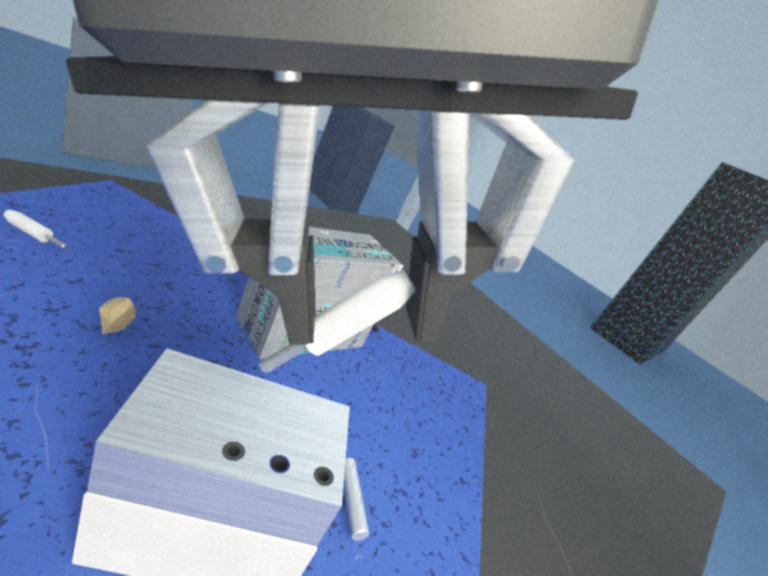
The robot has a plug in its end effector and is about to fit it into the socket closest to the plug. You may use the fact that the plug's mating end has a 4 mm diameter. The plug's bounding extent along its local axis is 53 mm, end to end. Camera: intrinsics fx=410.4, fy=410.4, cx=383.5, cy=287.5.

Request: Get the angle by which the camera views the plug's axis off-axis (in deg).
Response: 60.6 degrees
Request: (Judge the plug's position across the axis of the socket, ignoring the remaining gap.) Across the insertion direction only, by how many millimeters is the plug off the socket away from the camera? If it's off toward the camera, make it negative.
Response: -5.3 mm
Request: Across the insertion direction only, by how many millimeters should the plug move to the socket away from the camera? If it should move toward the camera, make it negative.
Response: +5.3 mm
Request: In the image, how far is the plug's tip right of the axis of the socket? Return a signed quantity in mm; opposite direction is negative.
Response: -1.1
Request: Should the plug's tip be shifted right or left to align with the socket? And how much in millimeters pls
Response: right, 1.1 mm
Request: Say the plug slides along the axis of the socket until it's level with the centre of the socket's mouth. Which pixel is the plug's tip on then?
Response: (225, 462)
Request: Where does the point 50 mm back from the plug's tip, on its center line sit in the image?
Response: (401, 285)
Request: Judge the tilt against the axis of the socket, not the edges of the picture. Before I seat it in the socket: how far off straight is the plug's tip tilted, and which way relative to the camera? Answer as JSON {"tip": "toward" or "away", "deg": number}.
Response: {"tip": "toward", "deg": 4.8}
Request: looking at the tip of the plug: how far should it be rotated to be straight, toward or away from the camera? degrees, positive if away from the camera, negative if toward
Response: +4.8°
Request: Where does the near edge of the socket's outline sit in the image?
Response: (231, 456)
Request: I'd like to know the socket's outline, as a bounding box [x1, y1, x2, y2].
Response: [227, 445, 240, 456]
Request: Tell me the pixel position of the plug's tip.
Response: (263, 367)
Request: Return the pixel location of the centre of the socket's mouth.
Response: (233, 451)
